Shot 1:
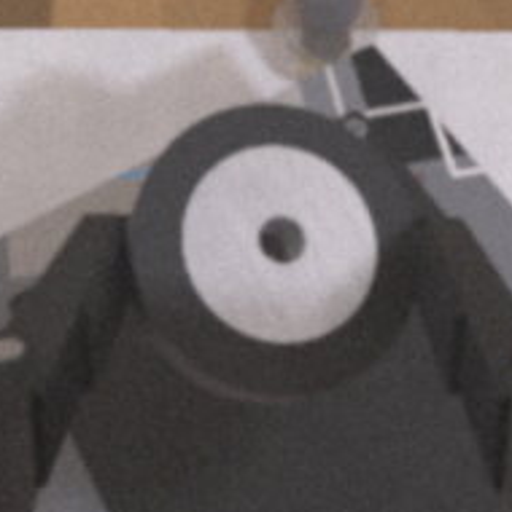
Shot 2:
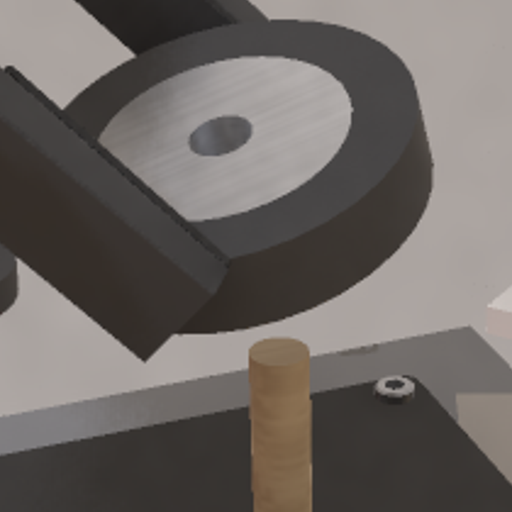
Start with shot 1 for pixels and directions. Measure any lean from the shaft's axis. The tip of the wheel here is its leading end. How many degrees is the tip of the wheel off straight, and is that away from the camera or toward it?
9°, away from the camera

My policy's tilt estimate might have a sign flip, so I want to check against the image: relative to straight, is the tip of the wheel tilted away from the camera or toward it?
The tip is tilted away from the camera.

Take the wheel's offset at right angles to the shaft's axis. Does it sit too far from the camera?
No.

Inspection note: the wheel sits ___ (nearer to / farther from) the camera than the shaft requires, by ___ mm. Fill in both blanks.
Nearer to, 4.2 mm

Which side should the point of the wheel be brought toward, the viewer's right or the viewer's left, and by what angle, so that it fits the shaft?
The viewer's right, 15°

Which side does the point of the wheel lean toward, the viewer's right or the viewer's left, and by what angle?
The viewer's left, 15°

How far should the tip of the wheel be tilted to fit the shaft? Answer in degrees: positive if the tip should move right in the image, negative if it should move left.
+15°
